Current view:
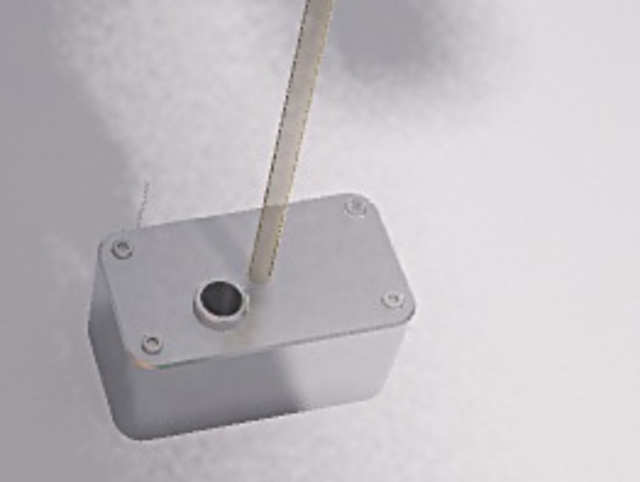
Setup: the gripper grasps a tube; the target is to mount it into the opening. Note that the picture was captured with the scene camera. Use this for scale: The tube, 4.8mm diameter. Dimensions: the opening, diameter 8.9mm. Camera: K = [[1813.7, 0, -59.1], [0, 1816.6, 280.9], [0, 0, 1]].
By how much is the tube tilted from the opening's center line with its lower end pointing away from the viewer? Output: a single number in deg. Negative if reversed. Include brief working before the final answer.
If it were straight, the tube would be seen about 34° from end-on
It's seen about 38° from end-on
Its top leans 38 - 34 = 4° away from the viewer, so its lower end points toward the viewer
=> -4
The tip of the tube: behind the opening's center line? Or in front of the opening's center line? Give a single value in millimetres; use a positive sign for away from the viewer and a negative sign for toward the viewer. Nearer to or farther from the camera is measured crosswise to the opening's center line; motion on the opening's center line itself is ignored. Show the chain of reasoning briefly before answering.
Lower end at [259, 275], opening at [221, 299]
Gap along the axis ≈ 0.3 mm
Pushed straight in, it lands at [259, 276]
Its miss has a component of 30.8 px away from the viewer
Scale that way ≈ 3.96 px/mm
Offset = 30.8 / 3.96 = 7.8 mm
=> 7.8
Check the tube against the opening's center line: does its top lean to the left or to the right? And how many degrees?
left, 1 degree
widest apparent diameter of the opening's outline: 43 px
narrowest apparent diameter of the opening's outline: 35 px
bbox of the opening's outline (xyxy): [200, 281, 242, 316]
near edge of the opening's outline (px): [217, 316]
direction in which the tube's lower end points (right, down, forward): [0.01, 0.60, 0.80]
